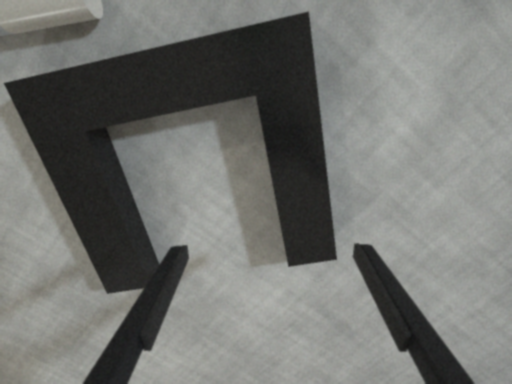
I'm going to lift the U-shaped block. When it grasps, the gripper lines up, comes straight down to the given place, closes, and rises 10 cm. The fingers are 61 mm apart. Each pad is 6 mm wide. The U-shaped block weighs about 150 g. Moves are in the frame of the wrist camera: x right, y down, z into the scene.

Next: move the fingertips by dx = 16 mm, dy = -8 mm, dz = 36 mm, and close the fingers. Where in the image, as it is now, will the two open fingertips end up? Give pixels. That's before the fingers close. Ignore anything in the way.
(237, 220) and (361, 218)

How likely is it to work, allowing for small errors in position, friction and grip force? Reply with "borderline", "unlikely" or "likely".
unlikely

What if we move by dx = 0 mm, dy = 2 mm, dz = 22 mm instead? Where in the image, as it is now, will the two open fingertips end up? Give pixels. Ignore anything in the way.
(200, 245) and (336, 244)

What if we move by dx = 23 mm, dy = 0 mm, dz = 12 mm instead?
(250, 245) and (398, 243)

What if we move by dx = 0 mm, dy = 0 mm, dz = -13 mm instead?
(178, 259) and (365, 257)

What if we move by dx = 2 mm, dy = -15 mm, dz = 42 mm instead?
(210, 205) and (328, 204)
